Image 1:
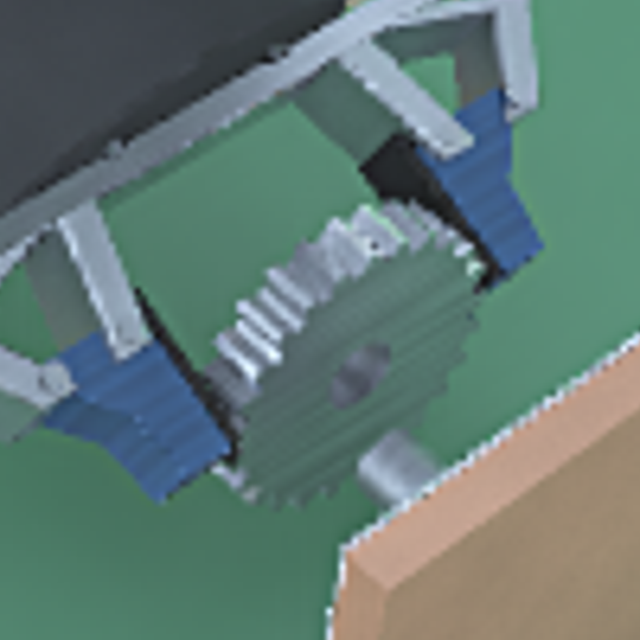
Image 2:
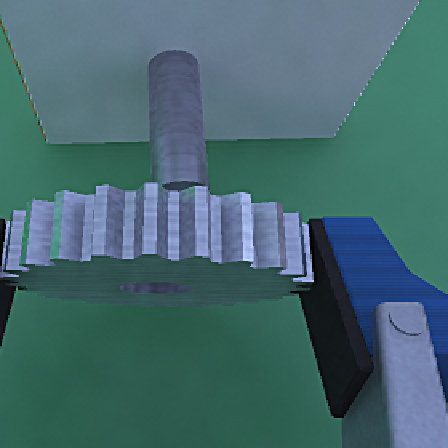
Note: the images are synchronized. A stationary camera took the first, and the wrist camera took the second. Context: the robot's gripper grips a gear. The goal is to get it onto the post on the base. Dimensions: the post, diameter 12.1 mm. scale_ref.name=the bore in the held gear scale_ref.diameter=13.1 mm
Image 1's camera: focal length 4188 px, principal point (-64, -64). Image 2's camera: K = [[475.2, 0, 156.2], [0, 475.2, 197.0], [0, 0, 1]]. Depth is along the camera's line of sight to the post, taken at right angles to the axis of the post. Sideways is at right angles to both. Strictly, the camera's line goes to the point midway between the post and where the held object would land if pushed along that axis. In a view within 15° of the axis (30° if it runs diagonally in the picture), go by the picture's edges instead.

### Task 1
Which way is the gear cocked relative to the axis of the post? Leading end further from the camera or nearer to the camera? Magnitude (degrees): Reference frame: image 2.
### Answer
nearer, 5°
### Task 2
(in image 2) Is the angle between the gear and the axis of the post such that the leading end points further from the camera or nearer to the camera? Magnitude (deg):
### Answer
nearer, 5°
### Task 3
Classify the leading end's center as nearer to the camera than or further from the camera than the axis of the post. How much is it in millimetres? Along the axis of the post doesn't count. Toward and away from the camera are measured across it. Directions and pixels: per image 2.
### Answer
nearer, 5.9 mm
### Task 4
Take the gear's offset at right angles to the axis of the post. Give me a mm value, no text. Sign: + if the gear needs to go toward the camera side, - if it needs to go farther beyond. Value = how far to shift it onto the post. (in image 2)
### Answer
-5.9
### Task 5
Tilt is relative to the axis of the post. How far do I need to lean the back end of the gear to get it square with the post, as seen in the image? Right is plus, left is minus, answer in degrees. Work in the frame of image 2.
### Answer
3°
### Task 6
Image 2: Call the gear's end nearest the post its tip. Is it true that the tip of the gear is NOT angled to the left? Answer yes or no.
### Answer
yes
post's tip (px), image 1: (381, 458)
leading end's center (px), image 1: (360, 375)
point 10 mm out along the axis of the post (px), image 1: (337, 417)
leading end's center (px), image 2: (157, 236)
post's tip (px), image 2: (180, 194)
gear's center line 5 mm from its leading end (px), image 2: (156, 263)
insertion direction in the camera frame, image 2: [-0.03, -0.90, 0.43]
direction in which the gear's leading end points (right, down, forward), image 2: [0.02, -0.94, 0.34]
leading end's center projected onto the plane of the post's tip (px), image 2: (155, 182)
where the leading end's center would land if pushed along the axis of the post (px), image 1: (410, 419)
